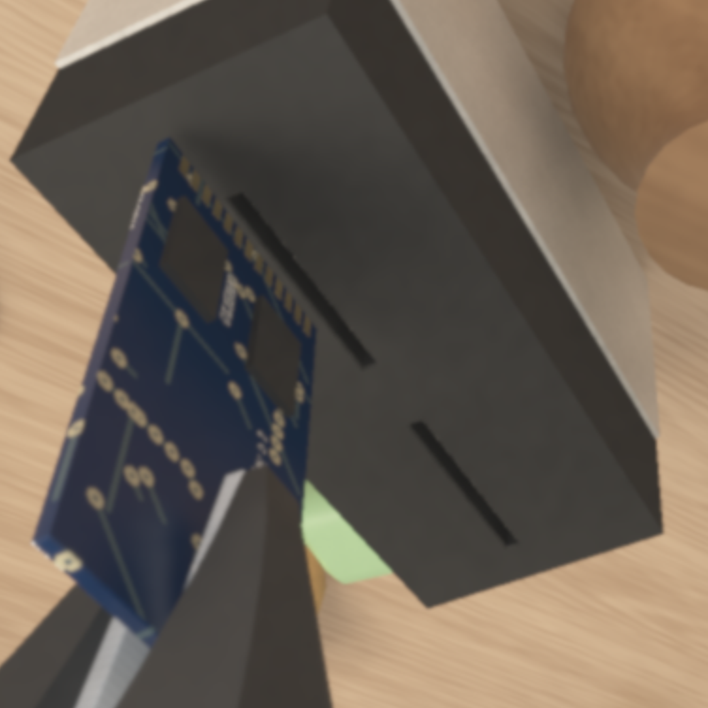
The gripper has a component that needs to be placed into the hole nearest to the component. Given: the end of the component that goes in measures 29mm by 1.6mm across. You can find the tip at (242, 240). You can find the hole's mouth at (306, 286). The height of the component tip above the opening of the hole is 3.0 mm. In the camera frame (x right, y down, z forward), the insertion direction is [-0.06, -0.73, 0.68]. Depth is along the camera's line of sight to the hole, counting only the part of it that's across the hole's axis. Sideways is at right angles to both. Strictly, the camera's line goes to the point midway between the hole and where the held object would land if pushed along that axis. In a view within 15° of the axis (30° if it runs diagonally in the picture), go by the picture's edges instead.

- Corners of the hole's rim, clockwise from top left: (226, 199), (241, 193), (376, 363), (363, 368)
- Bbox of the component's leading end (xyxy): [157, 135, 317, 333]
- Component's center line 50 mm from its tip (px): (194, 512)
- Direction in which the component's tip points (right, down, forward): [-0.16, -0.63, 0.76]
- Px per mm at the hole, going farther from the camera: 6.2
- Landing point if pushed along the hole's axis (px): (246, 226)

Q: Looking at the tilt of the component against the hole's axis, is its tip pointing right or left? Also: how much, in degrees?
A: Left, 3°

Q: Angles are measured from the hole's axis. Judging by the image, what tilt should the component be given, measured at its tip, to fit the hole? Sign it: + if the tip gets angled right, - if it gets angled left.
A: 3°

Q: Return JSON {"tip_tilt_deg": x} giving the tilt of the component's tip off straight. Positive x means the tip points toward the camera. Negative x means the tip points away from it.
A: {"tip_tilt_deg": -9}

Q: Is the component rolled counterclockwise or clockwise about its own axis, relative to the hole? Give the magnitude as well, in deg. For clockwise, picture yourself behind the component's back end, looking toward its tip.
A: 0°

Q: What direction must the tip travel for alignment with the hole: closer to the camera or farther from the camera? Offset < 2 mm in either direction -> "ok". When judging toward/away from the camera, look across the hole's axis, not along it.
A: Farther
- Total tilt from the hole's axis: 9°
